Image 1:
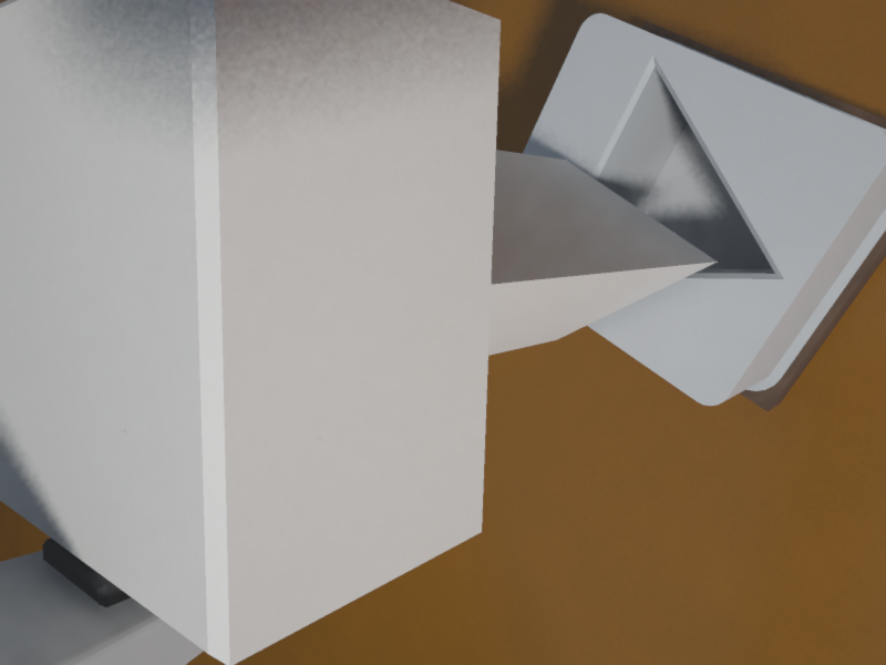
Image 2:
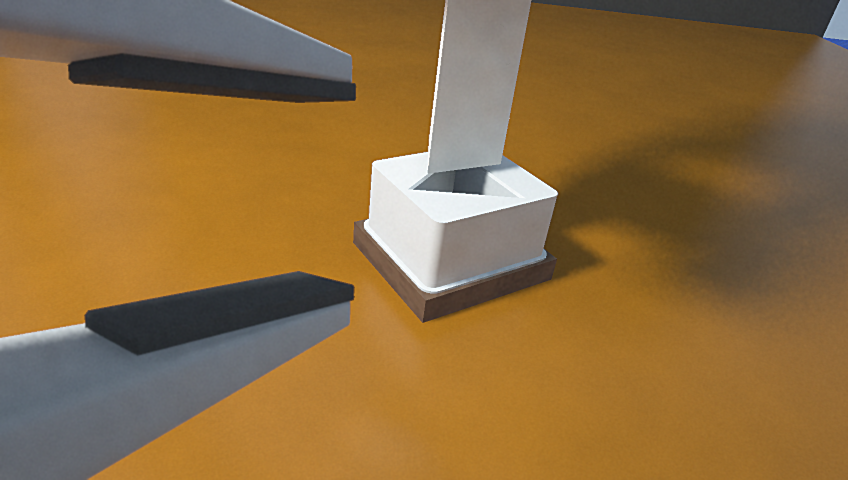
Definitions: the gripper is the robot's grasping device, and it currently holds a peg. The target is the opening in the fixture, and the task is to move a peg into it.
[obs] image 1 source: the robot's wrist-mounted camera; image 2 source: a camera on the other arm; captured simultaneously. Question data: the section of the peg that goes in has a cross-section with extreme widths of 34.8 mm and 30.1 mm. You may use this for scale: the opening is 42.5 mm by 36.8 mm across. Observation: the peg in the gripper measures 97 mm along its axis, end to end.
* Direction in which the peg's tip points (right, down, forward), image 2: [-0.10, 0.86, 0.51]
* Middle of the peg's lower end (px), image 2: (452, 158)
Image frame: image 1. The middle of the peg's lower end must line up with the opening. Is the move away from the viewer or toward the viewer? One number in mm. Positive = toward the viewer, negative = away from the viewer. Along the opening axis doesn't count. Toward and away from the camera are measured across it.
6.1
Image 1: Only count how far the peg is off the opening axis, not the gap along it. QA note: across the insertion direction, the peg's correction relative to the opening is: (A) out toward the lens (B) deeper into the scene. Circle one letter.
A
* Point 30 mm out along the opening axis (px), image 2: (475, 106)
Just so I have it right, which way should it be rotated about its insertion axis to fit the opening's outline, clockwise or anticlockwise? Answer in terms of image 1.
Clockwise
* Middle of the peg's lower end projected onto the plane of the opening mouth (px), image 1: (615, 254)
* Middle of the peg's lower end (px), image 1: (608, 254)
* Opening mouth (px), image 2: (464, 177)
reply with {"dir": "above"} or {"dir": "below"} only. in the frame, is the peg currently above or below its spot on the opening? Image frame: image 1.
{"dir": "below"}
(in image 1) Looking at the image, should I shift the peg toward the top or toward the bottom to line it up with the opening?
Shift it toward the top of the image.
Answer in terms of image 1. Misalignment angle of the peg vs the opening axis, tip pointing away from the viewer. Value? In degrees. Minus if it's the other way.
-2
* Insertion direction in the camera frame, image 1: [0.62, -0.09, 0.78]
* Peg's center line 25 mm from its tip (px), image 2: (460, 99)
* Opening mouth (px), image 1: (650, 204)
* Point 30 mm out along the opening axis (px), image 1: (572, 195)
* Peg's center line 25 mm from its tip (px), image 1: (534, 259)
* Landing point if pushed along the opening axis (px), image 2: (451, 165)
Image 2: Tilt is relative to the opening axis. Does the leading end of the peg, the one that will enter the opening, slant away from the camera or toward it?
toward
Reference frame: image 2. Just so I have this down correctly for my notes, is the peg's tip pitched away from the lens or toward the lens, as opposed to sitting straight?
Toward
